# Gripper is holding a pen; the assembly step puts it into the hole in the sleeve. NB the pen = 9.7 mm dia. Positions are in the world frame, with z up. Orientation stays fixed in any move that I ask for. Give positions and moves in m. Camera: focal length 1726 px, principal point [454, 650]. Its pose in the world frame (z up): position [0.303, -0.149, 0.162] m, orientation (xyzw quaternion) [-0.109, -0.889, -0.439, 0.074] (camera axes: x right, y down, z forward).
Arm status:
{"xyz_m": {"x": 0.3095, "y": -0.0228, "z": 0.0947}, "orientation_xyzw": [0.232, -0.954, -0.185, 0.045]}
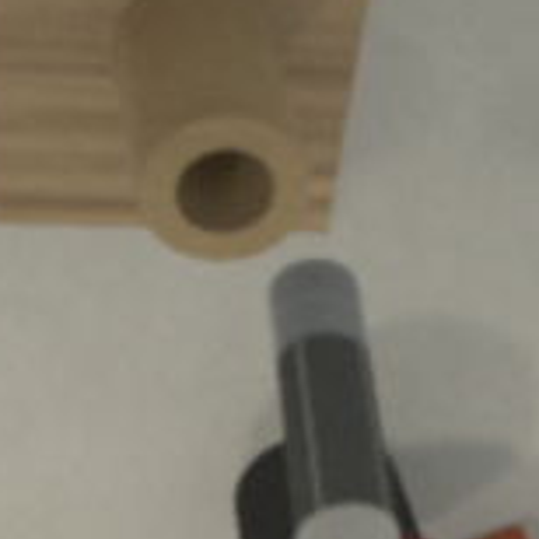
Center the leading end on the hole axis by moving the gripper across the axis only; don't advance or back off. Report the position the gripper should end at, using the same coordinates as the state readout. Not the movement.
{"x": 0.3161, "y": -0.0210, "z": 0.0947}
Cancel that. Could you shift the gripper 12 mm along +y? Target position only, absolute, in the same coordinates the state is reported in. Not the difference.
{"x": 0.3095, "y": -0.0108, "z": 0.0947}
